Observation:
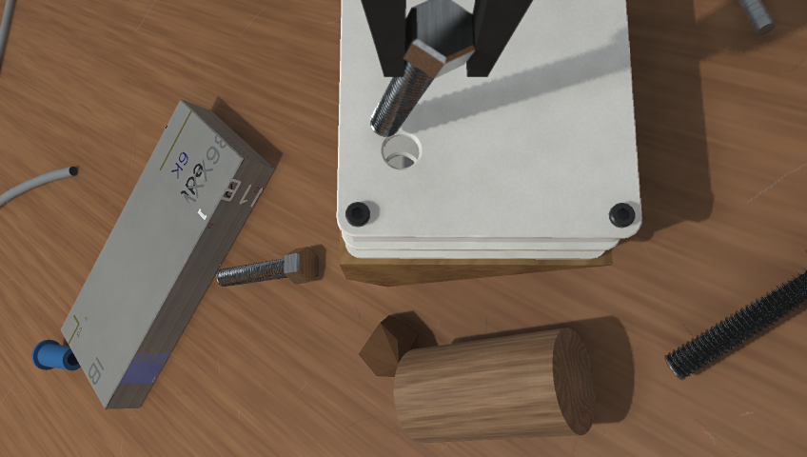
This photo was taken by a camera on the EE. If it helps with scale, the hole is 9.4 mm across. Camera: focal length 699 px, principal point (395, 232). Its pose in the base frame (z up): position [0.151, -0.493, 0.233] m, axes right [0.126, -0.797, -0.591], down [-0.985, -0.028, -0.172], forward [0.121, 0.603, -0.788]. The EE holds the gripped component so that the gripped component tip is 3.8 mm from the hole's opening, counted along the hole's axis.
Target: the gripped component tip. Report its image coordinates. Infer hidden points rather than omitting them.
(384, 123)
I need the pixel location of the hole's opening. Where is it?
(401, 150)
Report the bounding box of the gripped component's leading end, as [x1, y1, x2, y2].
[370, 109, 399, 137]
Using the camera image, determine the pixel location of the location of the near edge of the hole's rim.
(401, 167)
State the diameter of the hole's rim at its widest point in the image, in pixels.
36 px
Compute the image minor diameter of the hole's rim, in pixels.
34 px
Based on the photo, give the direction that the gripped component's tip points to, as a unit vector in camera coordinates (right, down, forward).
[-0.24, 0.21, 0.95]
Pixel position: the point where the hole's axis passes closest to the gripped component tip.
(401, 145)
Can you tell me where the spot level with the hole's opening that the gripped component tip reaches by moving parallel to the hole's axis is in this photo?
(384, 128)
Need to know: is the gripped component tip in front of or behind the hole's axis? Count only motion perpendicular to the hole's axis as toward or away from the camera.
behind
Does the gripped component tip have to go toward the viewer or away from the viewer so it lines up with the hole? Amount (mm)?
toward, 6.1 mm
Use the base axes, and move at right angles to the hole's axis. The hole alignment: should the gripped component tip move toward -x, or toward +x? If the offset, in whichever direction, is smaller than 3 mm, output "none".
-x
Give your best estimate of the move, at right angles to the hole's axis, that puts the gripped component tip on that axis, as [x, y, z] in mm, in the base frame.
[-5.4, -4.4, -2.6]
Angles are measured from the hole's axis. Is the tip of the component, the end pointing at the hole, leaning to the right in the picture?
No
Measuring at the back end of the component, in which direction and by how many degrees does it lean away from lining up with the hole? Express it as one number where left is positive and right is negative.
-13.8°
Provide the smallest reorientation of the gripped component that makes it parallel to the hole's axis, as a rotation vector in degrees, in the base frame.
[-14, -2, 0]
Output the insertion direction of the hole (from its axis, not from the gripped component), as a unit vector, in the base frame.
[-0.09, 0.58, -0.81]
